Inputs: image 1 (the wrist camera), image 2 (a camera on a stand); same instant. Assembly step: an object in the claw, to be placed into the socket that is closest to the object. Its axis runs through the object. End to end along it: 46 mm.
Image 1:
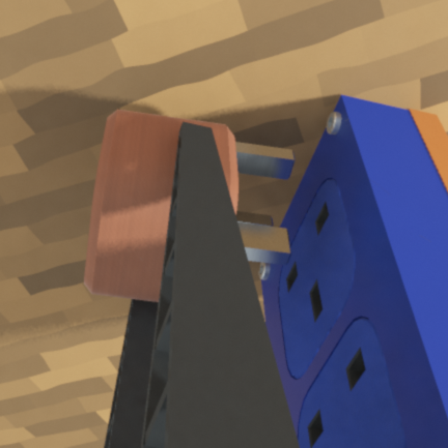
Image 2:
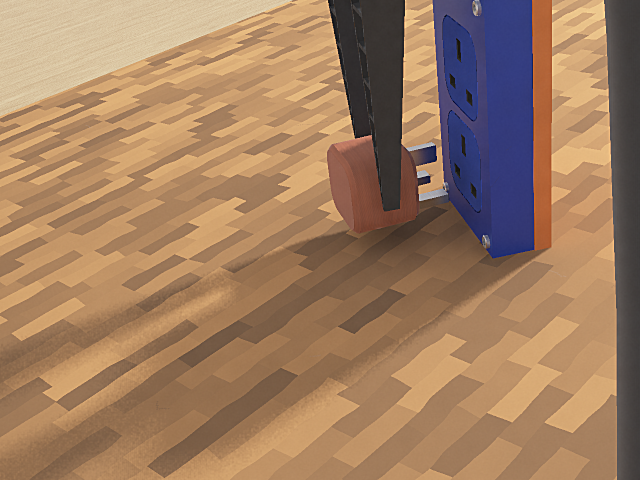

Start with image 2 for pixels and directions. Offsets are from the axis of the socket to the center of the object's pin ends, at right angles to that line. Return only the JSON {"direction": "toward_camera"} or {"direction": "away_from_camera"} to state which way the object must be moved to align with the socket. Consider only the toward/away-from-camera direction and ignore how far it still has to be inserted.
{"direction": "toward_camera"}

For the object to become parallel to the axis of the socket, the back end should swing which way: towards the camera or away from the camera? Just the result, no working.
Away

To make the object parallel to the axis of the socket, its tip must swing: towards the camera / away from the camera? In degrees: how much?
5° towards

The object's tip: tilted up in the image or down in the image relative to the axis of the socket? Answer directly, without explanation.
Up

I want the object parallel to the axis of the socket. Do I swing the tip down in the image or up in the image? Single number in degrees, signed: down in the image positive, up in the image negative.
2

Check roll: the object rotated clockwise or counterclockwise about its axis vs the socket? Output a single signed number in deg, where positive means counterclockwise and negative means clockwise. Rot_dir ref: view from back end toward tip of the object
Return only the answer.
0

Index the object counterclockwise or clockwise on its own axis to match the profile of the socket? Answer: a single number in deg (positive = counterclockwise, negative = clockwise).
0

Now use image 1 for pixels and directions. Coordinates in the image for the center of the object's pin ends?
(284, 224)

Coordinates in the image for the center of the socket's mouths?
(311, 276)

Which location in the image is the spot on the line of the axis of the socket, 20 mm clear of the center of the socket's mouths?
(233, 261)

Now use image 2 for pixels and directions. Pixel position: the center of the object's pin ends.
(436, 166)

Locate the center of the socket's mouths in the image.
(464, 161)

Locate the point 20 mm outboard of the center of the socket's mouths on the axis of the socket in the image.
(420, 169)

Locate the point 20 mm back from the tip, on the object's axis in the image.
(394, 176)

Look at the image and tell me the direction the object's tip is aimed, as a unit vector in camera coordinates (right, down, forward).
[0.95, -0.24, 0.19]

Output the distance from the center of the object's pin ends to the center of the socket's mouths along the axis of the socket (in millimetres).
10.0

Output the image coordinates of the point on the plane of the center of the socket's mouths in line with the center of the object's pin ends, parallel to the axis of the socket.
(457, 162)

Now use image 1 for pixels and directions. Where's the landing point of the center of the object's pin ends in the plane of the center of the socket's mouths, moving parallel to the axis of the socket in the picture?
(323, 232)

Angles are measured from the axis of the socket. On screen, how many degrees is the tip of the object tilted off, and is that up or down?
4°, up

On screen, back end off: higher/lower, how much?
Lower, 4°
